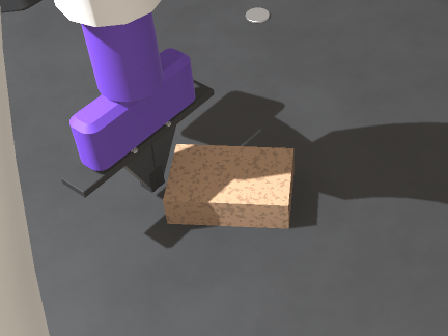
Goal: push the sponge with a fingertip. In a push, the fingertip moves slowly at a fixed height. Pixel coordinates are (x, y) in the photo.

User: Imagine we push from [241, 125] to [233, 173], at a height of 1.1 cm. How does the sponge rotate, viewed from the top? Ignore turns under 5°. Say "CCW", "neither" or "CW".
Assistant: neither

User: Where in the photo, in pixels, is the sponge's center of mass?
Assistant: [231, 185]

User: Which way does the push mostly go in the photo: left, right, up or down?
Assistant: down
